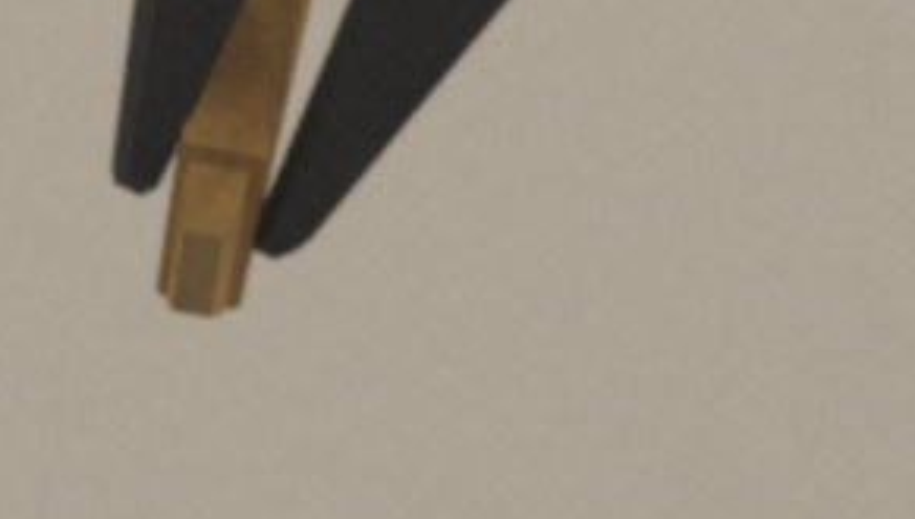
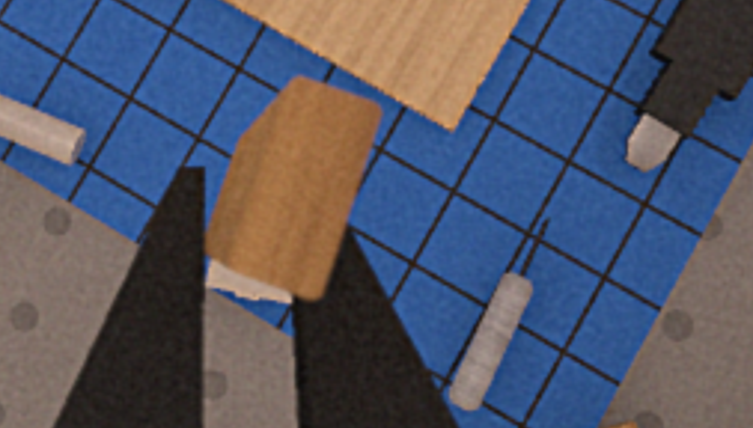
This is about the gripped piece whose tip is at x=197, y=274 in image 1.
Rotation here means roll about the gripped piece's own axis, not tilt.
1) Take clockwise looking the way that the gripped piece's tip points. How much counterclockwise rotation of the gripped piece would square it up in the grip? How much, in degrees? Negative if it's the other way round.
18.5
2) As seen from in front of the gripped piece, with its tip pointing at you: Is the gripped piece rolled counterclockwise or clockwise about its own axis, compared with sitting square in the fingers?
Counterclockwise
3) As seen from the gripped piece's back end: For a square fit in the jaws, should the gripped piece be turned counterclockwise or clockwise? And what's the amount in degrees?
18.5° counterclockwise
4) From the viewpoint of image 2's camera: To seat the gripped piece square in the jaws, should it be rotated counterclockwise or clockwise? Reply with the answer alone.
Counterclockwise
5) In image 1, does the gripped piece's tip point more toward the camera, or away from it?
Toward
